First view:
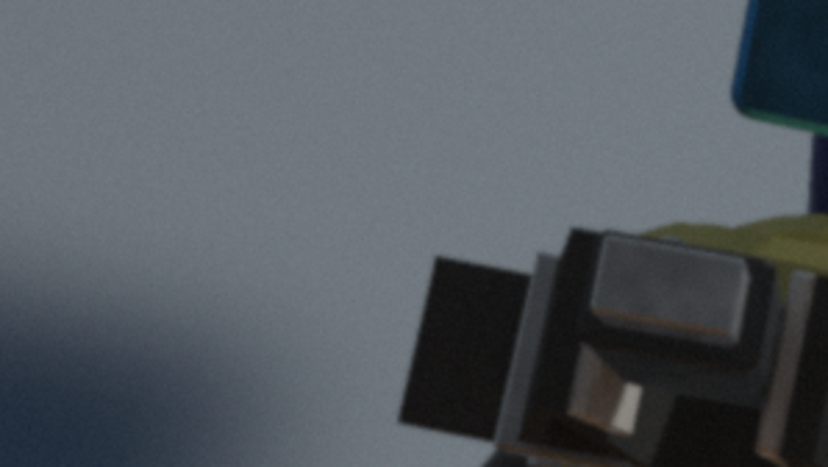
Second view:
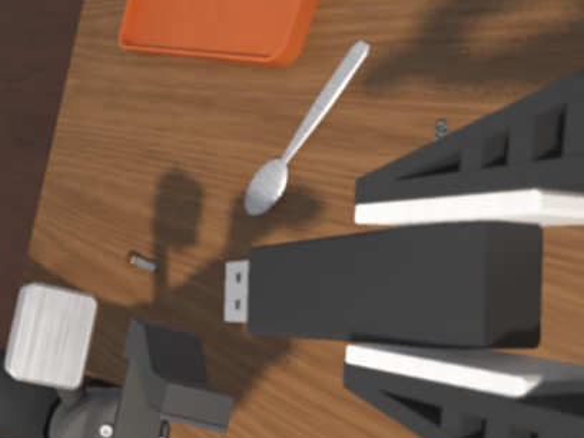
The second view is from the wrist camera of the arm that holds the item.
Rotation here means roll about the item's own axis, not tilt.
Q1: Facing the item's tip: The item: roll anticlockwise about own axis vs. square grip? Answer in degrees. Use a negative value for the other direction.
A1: 2

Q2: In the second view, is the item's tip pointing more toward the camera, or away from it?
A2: away

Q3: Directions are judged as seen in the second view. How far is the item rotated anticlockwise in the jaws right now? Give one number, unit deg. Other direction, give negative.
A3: -2
